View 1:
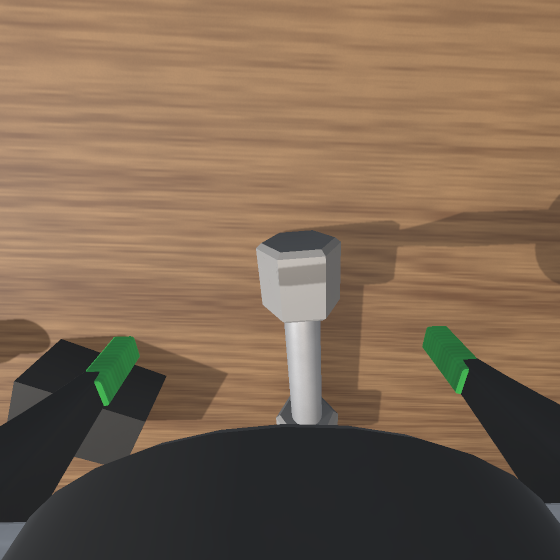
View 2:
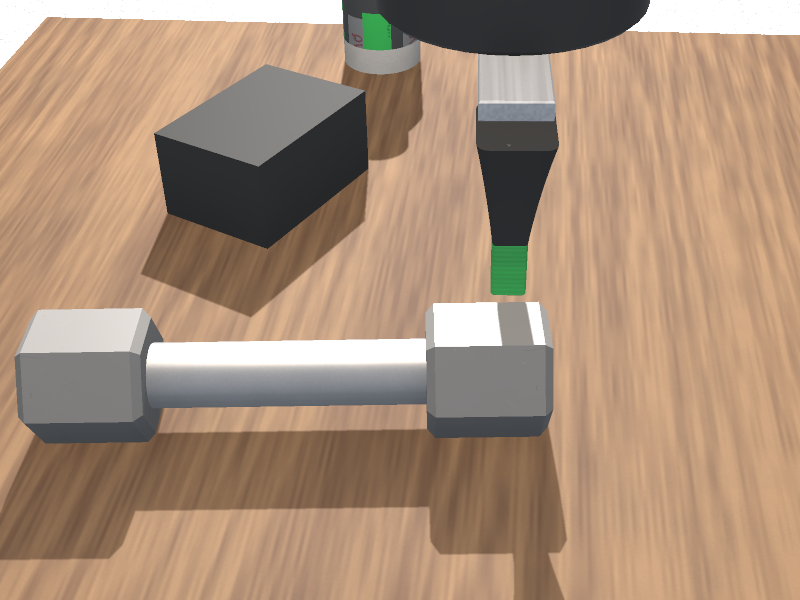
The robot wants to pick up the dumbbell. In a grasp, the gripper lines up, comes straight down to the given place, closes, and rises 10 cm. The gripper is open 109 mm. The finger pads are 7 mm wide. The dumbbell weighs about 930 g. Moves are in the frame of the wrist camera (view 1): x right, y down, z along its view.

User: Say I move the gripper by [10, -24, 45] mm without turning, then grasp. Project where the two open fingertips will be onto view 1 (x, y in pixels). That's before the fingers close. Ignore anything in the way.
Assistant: [197, 282] and [399, 276]

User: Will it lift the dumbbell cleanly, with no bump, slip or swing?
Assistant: No
